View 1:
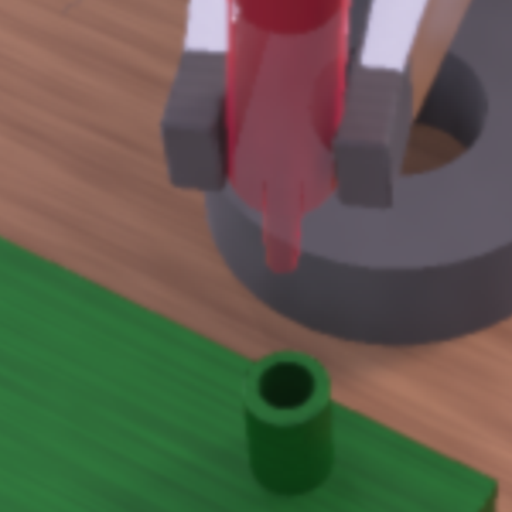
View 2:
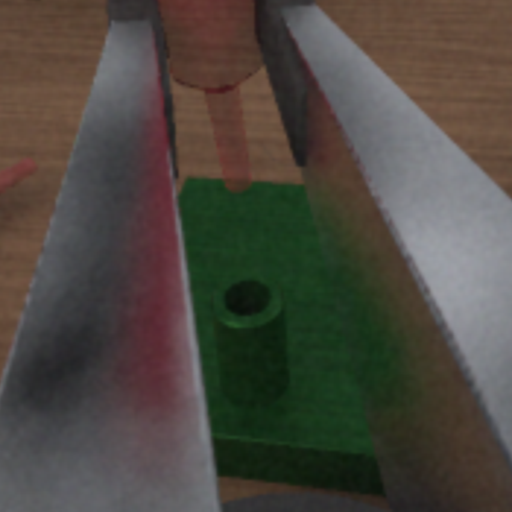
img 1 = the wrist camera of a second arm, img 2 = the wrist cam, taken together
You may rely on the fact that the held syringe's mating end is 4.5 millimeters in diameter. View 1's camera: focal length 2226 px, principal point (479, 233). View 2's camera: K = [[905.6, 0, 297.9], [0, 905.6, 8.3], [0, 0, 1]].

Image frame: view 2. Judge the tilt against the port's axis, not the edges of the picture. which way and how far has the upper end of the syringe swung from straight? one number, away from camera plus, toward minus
+3°

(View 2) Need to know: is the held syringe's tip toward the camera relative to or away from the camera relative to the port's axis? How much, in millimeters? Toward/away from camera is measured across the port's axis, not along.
toward, 2.2 mm

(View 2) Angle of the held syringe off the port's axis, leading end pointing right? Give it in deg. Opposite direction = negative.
4

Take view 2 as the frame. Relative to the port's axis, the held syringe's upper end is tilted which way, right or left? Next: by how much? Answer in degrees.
left, 4 degrees
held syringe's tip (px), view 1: (281, 259)
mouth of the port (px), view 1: (286, 385)
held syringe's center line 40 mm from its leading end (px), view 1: (286, 47)
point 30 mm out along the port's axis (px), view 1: (275, 238)
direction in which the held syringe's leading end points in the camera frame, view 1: [-0.09, 0.54, 0.84]
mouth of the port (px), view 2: (247, 297)
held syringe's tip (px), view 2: (238, 183)
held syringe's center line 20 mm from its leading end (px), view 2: (215, 52)
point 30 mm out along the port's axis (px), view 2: (232, 130)
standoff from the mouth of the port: 22.9 mm
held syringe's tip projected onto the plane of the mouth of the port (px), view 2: (250, 308)
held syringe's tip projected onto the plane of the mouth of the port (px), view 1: (289, 370)
